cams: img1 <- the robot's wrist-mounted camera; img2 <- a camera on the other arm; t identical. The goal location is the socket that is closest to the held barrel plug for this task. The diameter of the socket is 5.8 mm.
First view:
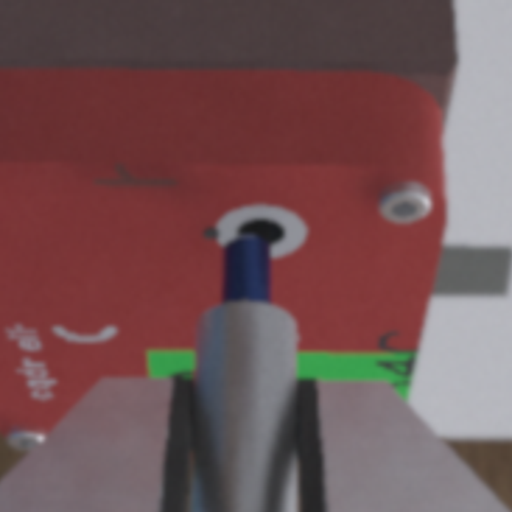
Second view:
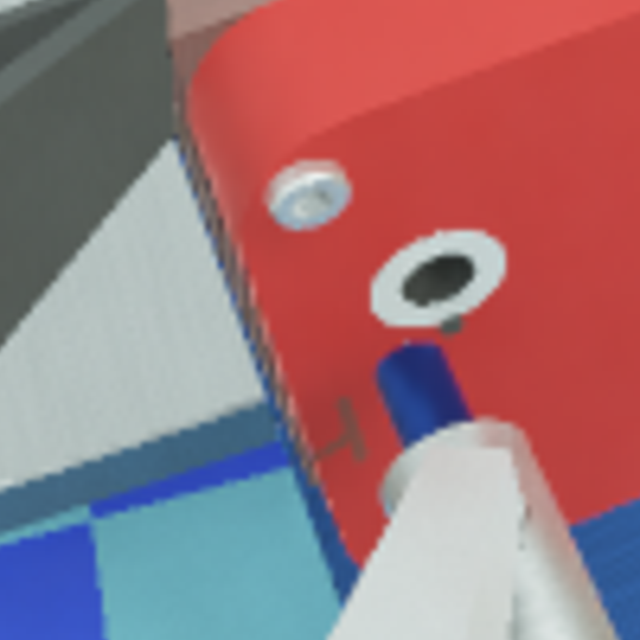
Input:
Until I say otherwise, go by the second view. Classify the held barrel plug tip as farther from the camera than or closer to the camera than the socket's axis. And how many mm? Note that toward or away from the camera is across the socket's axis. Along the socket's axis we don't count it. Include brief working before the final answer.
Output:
The second view: leading end at (406, 358), socket at (438, 279)
The first view: leading end at (247, 244), socket at (260, 232)
Let g be the gap along the axis, d the offset away from the second view's camera, and s the offset to the right in the second view
s ≈ -4.5 mm
In the second view it looks 4.4 mm out along the axis: 0.8 g + 0.6 d + 0.01 s = 4.4
In the first view it looks -1.5 mm across the axis (right is positive): -1.0 d + 0.07 s = -1.5
Solving: g = 4.7 mm, d = 1.2 mm
Answer: 1.2 mm farther
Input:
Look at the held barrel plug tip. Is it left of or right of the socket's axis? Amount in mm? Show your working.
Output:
Leading end at (406, 358), socket at (438, 279)
Gap along the axis ≈ 4.6 mm
Pushed straight in, it lands at (386, 313)
Its miss has a component of 61.5 px left
Scale that way ≈ 13.78 px/mm
Offset = 61.5 / 13.78 = 4.5 mm
Answer: 4.5 mm left
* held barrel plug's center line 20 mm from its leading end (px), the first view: (244, 401)
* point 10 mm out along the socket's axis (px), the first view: (260, 305)
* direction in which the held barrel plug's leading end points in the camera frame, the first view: [0.03, -0.89, 0.45]
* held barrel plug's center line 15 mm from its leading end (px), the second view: (473, 513)
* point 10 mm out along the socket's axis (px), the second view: (483, 378)
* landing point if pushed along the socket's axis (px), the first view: (247, 210)
